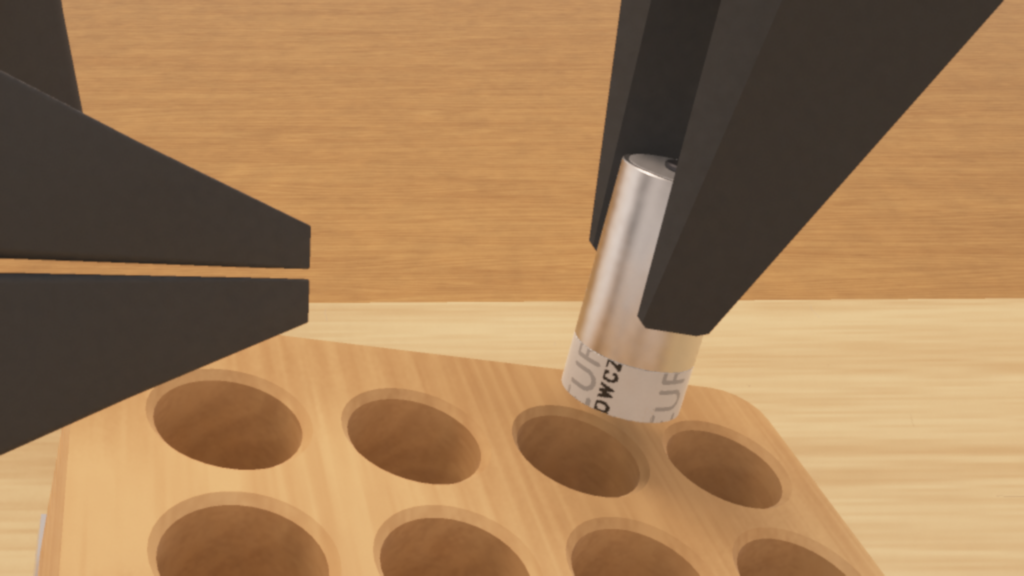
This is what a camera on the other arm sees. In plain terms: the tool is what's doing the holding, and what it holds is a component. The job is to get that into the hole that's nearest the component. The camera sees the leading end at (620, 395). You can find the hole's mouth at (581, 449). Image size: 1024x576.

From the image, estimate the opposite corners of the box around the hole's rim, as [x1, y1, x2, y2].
[519, 409, 642, 492]
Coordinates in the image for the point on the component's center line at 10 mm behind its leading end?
(632, 353)
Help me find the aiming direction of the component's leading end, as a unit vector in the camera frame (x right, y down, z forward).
[-0.24, 0.92, 0.31]
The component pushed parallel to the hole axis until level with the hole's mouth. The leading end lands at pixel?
(604, 431)
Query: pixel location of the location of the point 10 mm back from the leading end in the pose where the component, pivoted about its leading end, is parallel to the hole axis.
(636, 356)
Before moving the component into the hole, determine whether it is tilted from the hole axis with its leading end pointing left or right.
right
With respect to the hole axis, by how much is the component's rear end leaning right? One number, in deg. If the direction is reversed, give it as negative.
-6
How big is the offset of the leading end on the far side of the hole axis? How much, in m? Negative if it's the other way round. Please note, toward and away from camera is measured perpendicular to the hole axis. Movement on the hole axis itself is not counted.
0.0105
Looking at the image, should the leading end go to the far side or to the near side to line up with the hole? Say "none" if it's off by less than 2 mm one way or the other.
near side
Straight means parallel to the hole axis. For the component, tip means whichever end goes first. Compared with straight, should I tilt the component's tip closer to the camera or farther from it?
Farther from the camera.
